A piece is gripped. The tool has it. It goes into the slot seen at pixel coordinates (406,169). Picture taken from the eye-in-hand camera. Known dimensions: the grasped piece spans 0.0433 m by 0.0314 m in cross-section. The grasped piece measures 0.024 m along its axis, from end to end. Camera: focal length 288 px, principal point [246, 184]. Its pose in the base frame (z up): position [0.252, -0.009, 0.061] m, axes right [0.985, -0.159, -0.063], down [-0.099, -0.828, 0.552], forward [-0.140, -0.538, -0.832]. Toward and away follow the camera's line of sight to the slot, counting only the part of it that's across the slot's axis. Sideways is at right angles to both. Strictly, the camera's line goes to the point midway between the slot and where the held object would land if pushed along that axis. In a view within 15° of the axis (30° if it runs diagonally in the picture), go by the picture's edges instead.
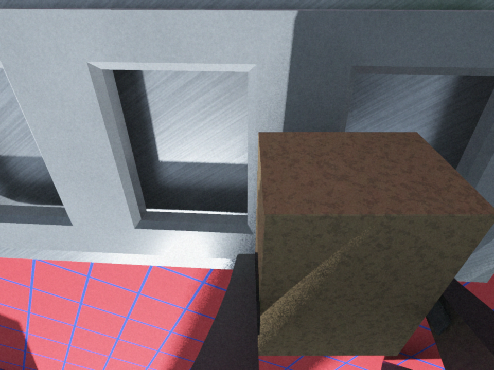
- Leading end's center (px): [320, 212]
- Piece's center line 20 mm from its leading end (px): [342, 284]
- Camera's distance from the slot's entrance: 8.6 cm
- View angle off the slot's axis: 39°
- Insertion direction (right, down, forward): [0.06, -0.55, 0.83]
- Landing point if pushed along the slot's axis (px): [314, 186]
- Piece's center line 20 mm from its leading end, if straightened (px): [336, 279]

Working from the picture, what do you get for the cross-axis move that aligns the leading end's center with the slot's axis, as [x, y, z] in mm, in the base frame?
[23.7, 2.5, 0.0]

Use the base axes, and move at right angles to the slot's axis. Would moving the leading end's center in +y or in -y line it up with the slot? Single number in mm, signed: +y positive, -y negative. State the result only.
2.5

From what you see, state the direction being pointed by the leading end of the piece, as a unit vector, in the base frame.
[-0.05, 0.08, -1.00]

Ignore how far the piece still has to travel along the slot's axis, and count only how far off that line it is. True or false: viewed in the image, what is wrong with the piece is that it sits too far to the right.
False

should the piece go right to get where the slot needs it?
yes

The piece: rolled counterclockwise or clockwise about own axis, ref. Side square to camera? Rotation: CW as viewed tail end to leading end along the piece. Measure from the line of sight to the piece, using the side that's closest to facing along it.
Clockwise

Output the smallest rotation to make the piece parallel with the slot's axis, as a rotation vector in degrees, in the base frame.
[-4, -3, 0]

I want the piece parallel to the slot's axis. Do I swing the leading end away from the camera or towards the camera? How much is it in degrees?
Away, 5°
